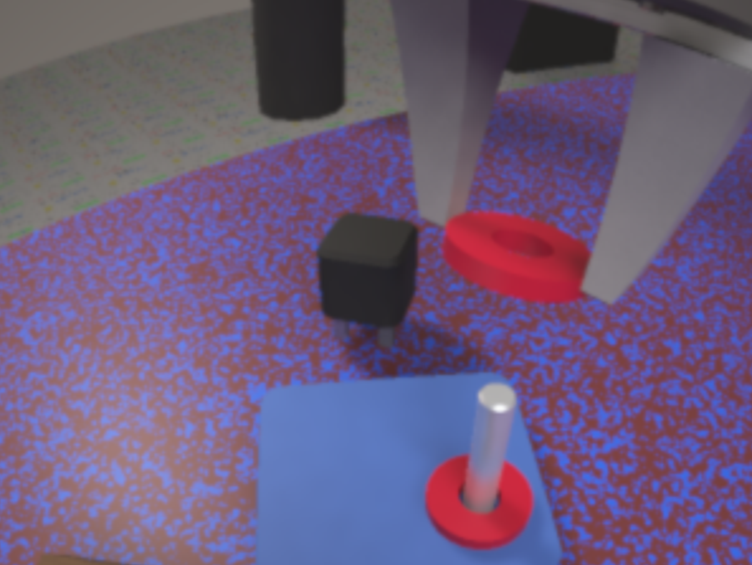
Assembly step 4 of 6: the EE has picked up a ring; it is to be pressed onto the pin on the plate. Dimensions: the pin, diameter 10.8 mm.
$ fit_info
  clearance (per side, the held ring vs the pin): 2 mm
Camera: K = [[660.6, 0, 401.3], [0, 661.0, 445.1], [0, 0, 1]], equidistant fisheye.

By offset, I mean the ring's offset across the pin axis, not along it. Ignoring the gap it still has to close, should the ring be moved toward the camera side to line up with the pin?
No

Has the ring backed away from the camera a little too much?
No

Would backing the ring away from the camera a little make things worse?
No

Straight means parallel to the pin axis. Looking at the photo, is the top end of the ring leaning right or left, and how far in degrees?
Right, 6°

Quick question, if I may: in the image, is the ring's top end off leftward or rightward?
It is off 6° rightward.

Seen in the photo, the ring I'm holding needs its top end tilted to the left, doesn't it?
Yes

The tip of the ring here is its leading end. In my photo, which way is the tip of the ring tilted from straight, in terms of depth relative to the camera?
Toward the camera
